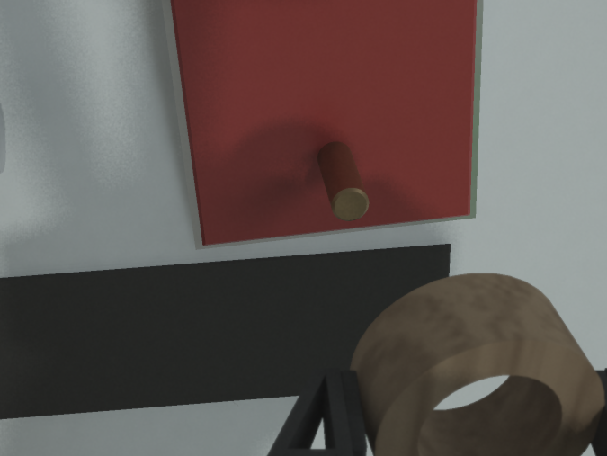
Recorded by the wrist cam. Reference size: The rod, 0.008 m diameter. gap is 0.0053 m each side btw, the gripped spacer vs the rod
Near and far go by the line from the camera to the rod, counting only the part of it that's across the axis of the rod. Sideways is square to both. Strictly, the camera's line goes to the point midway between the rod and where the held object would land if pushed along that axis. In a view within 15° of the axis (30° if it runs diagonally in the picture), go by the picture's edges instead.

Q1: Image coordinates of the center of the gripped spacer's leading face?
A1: [455, 359]
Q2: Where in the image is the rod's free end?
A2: [350, 206]
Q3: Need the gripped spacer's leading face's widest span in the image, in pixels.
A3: 220 px
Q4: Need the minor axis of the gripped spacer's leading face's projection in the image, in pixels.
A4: 154 px
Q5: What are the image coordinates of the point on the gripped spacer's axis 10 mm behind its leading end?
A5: [480, 410]
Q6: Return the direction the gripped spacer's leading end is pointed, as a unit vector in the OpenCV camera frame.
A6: [-0.15, -0.58, 0.80]
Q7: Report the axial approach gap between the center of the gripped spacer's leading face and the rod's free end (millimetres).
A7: 78 mm
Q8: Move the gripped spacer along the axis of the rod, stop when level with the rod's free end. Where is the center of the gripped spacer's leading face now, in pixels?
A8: [360, 124]
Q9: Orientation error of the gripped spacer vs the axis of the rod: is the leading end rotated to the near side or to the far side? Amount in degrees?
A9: near side, 5 degrees
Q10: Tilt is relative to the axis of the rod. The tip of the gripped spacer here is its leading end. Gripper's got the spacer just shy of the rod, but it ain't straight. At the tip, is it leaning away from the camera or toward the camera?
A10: Toward
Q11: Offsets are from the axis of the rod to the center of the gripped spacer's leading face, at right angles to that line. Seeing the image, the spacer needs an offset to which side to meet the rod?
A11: The left
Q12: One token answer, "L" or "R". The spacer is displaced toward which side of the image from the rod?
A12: R
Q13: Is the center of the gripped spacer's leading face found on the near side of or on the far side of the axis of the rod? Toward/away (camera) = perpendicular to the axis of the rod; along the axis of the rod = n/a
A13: near side
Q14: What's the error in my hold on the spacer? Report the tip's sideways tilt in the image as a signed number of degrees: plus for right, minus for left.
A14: -3°
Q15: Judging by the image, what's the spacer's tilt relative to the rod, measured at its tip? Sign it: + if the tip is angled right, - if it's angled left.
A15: -3°
